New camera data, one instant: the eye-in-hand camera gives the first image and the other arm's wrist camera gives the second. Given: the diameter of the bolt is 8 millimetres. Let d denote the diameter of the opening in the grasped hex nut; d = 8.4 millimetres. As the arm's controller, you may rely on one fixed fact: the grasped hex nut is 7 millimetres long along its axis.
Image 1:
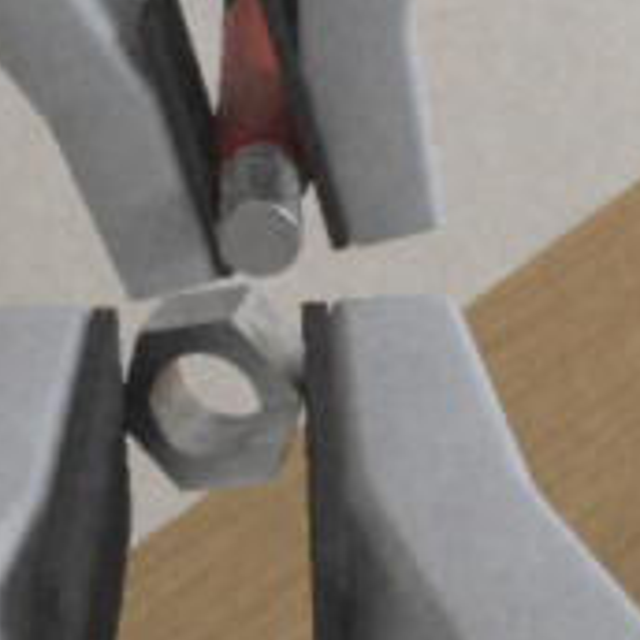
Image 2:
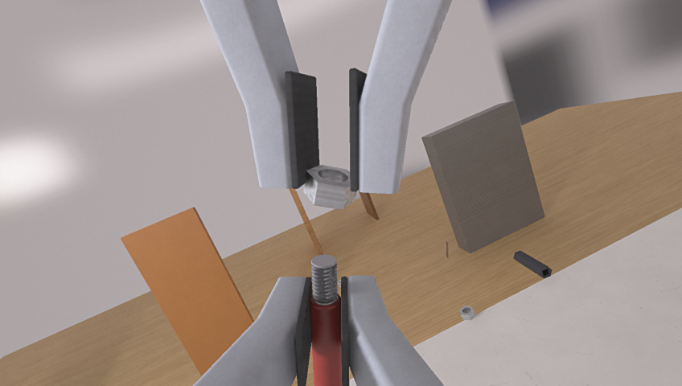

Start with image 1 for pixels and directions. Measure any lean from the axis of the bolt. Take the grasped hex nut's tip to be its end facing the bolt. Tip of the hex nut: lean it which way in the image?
Left
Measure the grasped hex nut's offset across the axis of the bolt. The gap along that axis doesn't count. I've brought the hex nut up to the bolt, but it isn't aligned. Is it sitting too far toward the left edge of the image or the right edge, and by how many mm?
The left edge, 2.3 mm
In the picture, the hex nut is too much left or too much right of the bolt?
Too much left
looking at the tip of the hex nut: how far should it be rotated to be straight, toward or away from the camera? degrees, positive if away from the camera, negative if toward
-6°
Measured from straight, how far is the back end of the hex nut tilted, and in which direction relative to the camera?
6°, toward the camera
